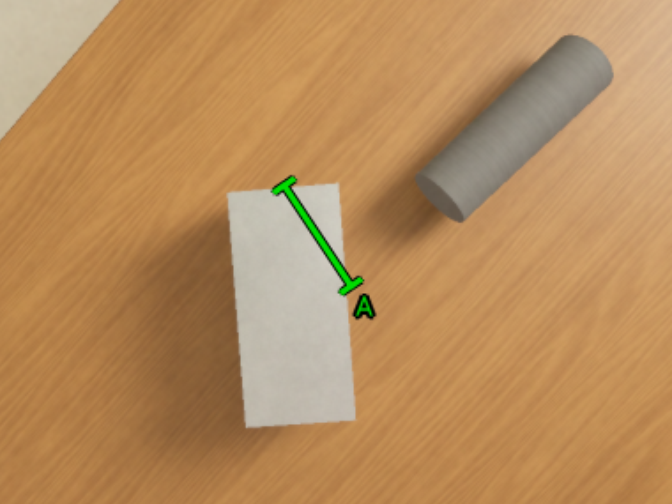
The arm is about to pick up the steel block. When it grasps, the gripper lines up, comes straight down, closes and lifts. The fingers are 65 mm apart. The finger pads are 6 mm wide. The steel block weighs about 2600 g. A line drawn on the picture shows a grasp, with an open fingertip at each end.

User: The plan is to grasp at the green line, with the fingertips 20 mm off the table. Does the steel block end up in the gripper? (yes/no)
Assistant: no
